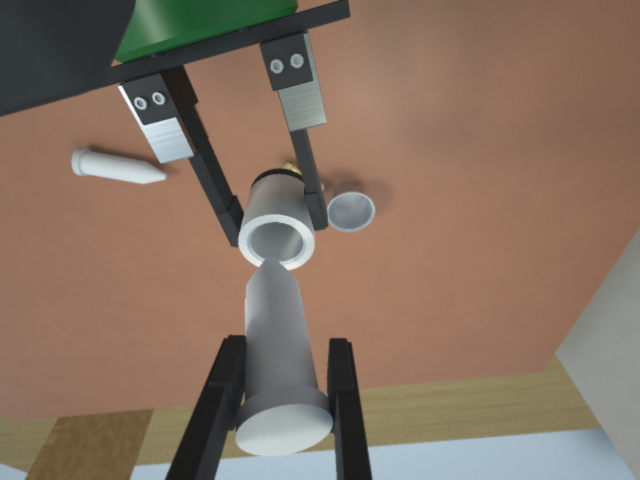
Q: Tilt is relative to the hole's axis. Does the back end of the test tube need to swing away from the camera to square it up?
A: Yes

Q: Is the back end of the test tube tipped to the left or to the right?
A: right

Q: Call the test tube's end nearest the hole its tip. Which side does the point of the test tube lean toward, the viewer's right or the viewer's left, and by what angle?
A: The viewer's left, 7°

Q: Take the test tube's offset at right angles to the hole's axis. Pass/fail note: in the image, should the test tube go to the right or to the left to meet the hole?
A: To the right

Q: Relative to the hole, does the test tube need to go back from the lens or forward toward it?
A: Forward toward the lens, 6 mm.

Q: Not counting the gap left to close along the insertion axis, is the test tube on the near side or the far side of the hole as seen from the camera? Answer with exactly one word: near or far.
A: far
